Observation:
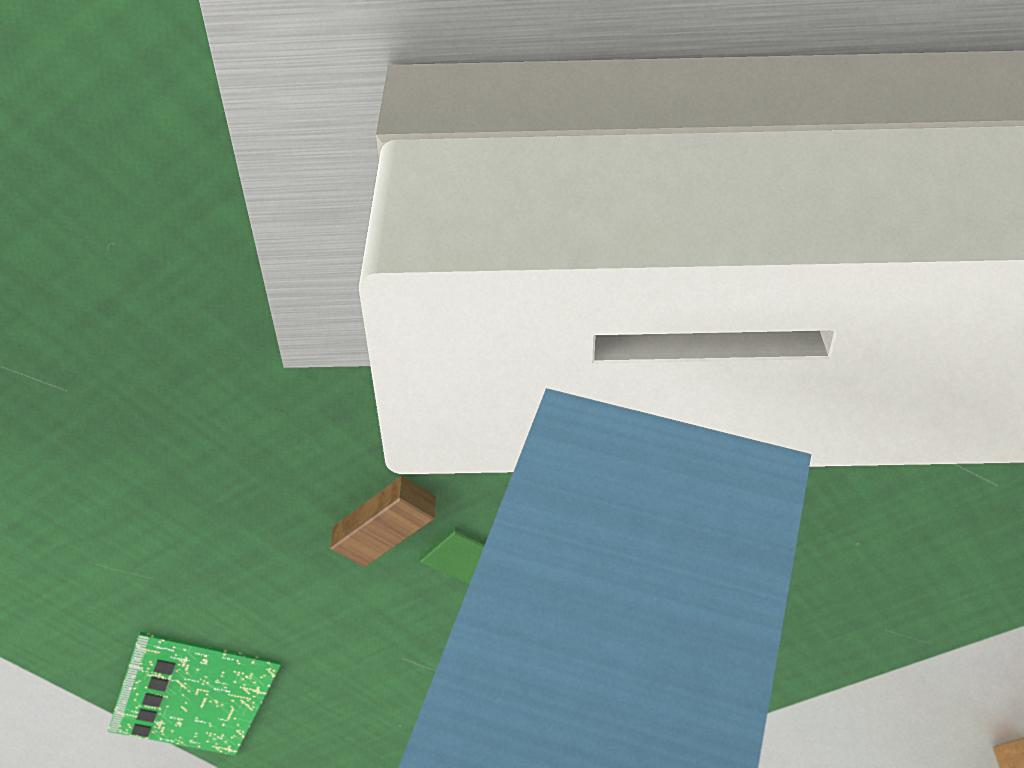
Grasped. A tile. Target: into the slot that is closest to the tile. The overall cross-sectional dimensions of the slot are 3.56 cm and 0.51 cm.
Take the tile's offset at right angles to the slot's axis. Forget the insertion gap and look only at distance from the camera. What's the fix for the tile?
Move it away from the camera.
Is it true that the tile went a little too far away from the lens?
No
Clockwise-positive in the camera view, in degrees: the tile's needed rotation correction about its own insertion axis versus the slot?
-3°
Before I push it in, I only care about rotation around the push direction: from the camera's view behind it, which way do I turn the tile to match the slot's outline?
Counterclockwise
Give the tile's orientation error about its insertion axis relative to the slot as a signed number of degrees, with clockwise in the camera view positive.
3°
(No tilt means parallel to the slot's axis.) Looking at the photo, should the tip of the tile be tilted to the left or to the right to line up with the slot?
To the left.
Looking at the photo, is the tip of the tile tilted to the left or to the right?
To the right.
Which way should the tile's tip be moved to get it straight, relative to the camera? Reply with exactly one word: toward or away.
away
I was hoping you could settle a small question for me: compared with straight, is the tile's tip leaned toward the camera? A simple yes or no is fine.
Yes
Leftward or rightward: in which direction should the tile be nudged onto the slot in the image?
Rightward
